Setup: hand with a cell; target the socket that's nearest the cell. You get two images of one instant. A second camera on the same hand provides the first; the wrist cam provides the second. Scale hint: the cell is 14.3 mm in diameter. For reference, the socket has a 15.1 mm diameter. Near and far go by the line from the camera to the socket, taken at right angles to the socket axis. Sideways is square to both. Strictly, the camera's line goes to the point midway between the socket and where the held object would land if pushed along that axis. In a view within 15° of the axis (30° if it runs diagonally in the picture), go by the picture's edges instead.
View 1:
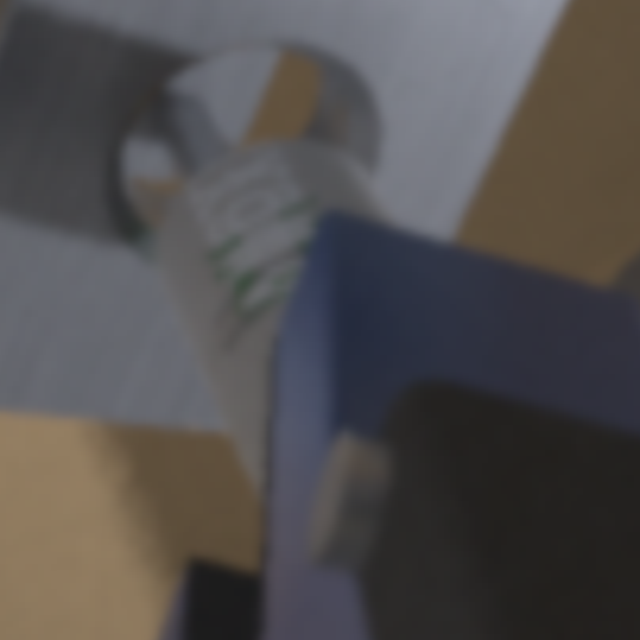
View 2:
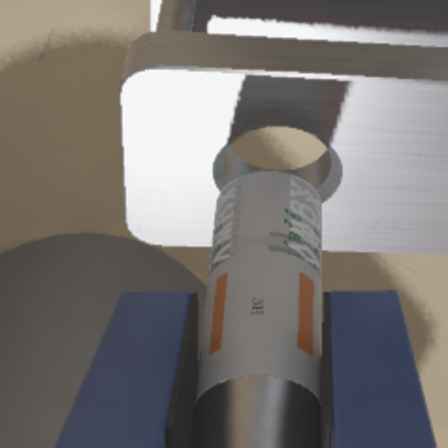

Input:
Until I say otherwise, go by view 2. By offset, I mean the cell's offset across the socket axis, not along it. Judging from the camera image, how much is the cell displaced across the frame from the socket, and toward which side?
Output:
0.9 mm toward the left
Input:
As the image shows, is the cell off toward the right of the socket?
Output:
No
